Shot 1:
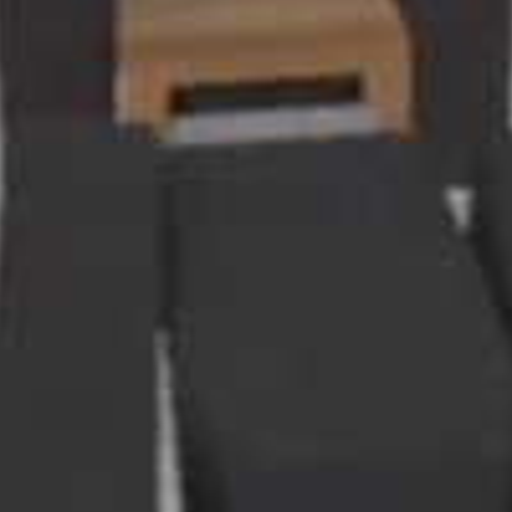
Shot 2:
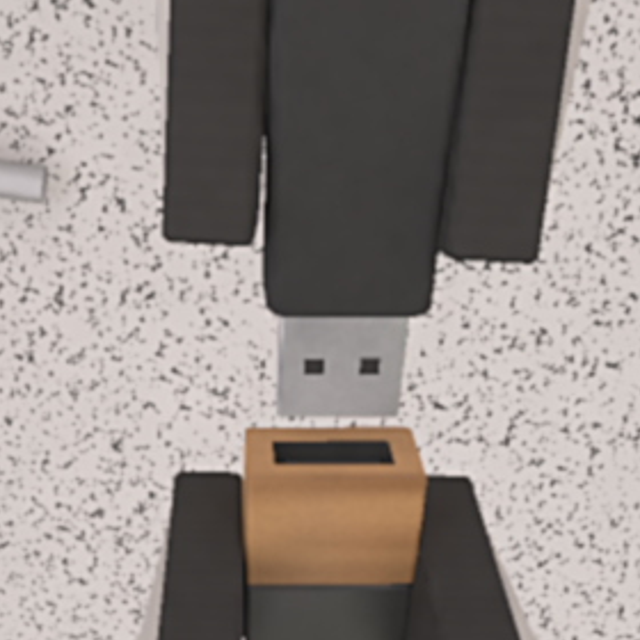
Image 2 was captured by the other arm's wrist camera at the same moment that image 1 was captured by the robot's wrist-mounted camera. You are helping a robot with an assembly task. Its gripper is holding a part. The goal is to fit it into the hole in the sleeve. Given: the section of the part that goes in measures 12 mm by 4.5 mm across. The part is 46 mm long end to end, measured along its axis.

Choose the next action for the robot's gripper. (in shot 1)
It's lined up and straight, so slide it straight in.
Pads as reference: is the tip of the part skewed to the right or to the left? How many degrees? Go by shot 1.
2° left
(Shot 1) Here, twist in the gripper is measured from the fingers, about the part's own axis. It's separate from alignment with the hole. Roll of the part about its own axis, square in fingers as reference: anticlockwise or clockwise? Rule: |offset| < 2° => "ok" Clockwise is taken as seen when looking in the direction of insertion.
Anticlockwise
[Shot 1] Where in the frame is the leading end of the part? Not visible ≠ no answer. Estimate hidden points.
(273,145)
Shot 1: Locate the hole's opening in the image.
(266,115)
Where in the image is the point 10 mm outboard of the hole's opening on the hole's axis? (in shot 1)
(280,172)
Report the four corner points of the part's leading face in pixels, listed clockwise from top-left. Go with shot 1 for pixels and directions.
(171,116), (373,103), (375,174), (175,187)
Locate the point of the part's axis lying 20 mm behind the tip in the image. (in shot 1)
(306,282)
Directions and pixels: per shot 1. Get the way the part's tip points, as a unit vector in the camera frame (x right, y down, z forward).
[-0.04, -0.31, 0.95]
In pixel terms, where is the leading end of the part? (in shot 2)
(335,407)
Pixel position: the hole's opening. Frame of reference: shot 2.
(332,452)
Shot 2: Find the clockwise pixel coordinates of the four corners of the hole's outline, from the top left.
(271,440), (388,440), (395,465), (274,465)
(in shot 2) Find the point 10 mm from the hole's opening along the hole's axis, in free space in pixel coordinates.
(338,365)
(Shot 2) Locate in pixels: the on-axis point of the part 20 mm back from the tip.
(349,212)
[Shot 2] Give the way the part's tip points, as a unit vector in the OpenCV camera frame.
[-0.01, 0.85, 0.53]
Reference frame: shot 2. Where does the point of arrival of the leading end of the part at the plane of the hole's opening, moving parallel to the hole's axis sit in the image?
(332,452)
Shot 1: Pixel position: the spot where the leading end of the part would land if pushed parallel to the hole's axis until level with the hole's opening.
(266,116)
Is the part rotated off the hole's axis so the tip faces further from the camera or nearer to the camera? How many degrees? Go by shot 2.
0°
